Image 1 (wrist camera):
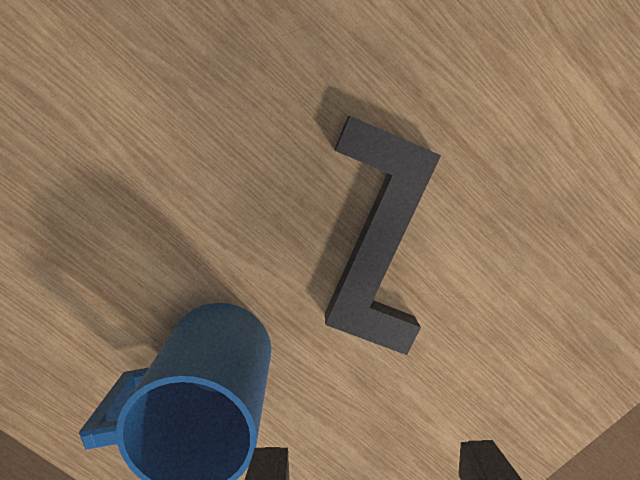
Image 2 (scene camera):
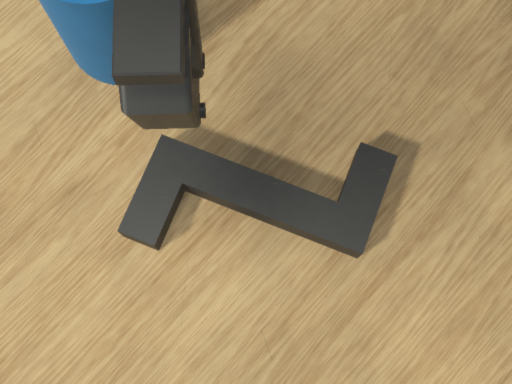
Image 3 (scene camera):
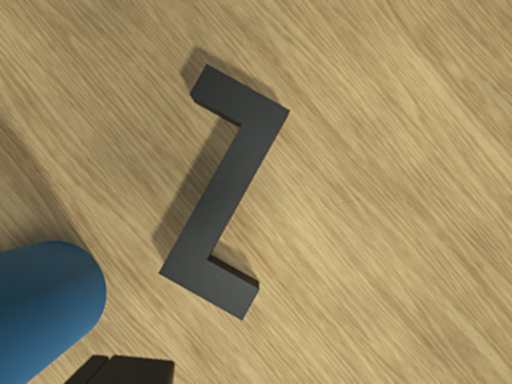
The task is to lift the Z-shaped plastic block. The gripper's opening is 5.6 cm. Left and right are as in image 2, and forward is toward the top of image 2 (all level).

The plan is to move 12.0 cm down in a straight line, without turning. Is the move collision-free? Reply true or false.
true
